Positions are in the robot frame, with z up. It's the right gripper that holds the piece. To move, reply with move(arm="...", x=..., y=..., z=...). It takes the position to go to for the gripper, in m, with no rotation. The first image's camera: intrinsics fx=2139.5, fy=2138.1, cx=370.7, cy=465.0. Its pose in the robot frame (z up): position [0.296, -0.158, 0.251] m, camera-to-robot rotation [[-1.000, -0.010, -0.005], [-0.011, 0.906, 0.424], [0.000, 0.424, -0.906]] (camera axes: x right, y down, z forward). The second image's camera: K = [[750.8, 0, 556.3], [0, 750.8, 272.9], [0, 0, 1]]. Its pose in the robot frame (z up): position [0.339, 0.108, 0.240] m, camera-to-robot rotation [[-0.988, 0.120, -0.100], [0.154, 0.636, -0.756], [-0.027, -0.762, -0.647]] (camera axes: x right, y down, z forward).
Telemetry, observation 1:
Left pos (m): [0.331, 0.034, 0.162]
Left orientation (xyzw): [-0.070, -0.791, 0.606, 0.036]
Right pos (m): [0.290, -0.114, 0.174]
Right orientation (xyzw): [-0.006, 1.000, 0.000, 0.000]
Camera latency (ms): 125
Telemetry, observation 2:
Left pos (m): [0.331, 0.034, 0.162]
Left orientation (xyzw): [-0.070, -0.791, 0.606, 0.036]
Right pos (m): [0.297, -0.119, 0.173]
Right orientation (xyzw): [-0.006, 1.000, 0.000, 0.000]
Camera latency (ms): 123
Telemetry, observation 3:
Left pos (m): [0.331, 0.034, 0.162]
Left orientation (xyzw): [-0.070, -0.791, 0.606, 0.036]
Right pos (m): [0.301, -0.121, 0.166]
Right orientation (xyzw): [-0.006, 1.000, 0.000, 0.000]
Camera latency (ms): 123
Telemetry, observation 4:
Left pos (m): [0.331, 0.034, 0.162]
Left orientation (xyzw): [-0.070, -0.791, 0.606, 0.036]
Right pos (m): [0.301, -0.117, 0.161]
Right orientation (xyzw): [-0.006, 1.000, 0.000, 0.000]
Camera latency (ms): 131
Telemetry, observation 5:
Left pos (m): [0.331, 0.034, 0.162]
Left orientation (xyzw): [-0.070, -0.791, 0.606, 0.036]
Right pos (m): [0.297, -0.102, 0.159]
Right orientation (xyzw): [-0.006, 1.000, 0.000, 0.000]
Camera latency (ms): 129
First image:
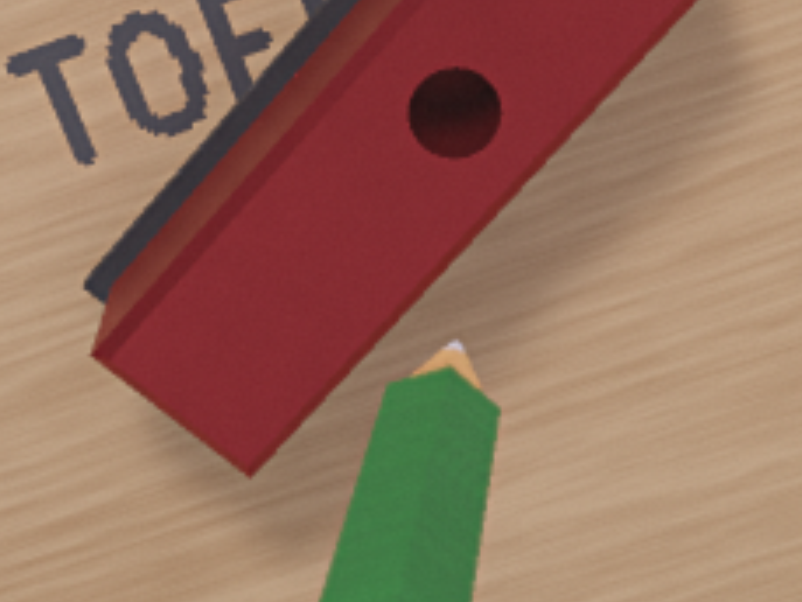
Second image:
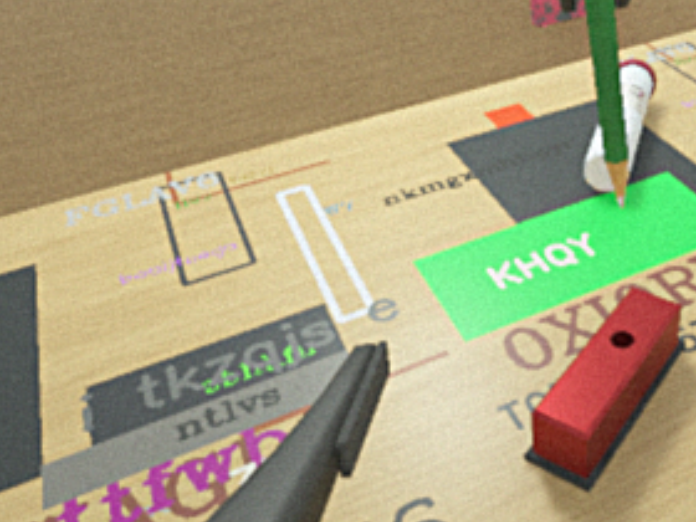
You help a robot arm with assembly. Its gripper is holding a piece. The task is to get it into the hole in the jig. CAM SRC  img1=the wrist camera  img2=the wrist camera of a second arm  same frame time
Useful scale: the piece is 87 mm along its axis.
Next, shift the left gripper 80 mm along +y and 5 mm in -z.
move(arm="left", x=0.331, y=0.114, z=0.157)
